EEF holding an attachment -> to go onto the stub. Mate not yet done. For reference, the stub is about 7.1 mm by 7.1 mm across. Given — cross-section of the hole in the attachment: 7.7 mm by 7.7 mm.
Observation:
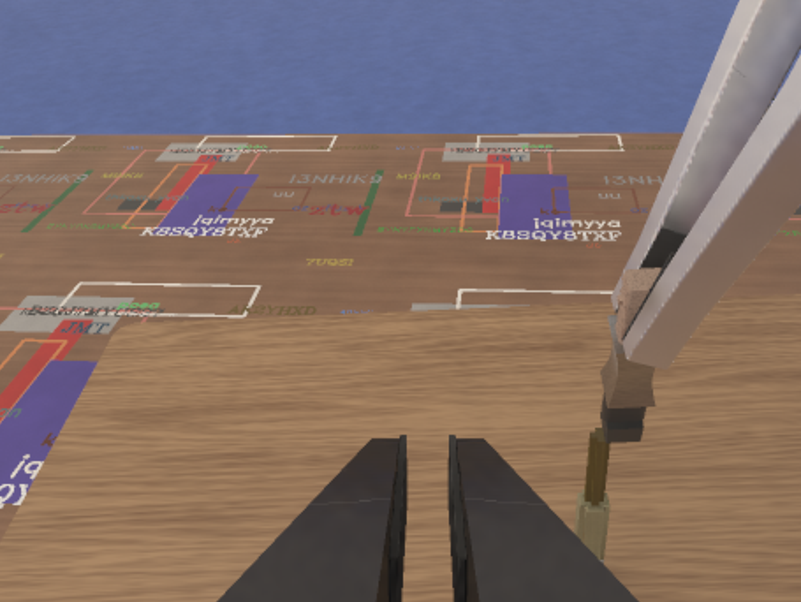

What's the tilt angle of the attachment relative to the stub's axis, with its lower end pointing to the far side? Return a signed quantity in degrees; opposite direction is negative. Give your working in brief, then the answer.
If it were straight, the attachment would be seen about 48° from end-on
It's seen about 35° from end-on
Its top leans 48 - 35 = 13° to the near side, so its lower end points to the far side
Answer: 13

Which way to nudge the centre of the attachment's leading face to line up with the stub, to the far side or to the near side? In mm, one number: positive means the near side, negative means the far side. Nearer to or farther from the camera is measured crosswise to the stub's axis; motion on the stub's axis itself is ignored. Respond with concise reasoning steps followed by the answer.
Lower end at [620, 427], stub at [600, 434]
Gap along the axis ≈ 2.6 mm
Pushed straight on, it lands at [619, 433]
Its miss has a component of 3.8 px to the far side
Scale that way ≈ 1.92 px/mm
Offset = 3.8 / 1.92 = 2.0 mm
Answer: 2.0

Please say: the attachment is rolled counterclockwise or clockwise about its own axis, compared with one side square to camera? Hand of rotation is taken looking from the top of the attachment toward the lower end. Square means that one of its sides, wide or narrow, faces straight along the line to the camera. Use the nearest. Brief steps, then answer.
Across its lower end, its midline runs from [602, 428] to [638, 426]
Square to the camera, that would run from [602, 424] to [638, 431]
So it's rolled about 18° counterclockwise
Answer: Counterclockwise

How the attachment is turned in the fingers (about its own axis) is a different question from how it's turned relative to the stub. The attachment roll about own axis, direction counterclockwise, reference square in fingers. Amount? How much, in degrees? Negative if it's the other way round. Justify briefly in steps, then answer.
Across its lower end, its midline runs from [602, 428] to [638, 426]
Square in the fingers, that would run from [602, 428] to [638, 427]
So it's rolled about 2° counterclockwise
Answer: 2

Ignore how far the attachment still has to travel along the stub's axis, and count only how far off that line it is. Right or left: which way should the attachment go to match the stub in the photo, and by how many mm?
Left, 6.6 mm

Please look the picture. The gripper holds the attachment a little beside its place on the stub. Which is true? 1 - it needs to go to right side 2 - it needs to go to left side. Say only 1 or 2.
2
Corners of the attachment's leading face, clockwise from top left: [599, 414], [634, 412], [641, 442], [605, 443]
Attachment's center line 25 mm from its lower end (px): [627, 385]
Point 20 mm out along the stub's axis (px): [604, 391]
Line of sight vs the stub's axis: 47°
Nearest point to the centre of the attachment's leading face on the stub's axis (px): [601, 428]
